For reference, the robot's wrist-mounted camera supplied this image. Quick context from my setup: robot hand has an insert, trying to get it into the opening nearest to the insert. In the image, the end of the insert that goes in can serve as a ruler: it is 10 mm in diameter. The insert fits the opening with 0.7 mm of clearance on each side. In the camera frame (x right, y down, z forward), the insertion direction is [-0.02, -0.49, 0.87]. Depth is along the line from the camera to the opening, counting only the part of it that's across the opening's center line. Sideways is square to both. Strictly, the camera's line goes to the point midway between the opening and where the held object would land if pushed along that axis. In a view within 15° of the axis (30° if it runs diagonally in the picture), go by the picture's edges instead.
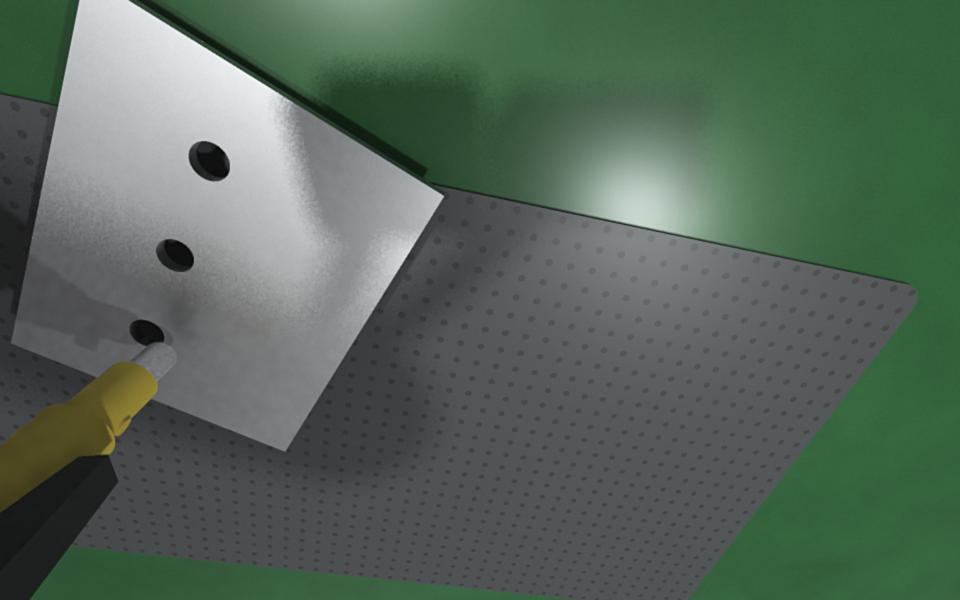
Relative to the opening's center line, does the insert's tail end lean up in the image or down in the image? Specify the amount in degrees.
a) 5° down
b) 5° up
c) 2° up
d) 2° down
c
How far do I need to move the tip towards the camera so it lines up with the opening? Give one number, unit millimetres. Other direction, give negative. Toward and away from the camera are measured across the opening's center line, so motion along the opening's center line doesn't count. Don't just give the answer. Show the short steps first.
Tip at (162, 354), opening at (146, 333)
Gap along the axis ≈ 7.4 mm
Pushed straight in, it lands at (174, 341)
Its miss has a component of 9.6 px towards the camera
Scale that way ≈ 2.24 px/mm
Offset = 9.6 / 2.24 = 4.3 mm
So: -4.3
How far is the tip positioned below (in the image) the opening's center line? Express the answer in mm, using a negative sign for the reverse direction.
8.1
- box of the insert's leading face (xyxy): [147, 342, 177, 365]
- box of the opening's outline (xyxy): [129, 319, 164, 347]
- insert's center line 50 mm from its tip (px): (33, 472)
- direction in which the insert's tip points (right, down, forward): [0.01, -0.46, 0.89]
